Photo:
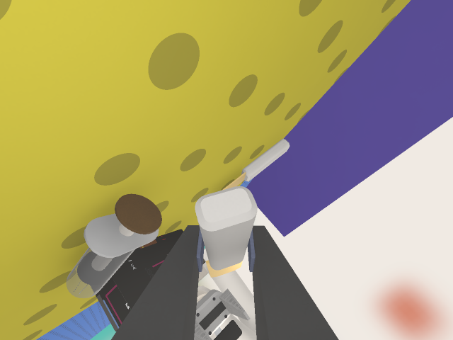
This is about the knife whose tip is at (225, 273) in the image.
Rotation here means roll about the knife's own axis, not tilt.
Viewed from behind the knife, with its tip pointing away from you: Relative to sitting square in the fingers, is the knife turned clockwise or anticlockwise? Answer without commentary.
anticlockwise
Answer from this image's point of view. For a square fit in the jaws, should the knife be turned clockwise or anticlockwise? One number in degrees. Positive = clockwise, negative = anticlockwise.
18
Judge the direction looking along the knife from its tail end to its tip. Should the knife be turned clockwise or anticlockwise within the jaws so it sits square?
clockwise
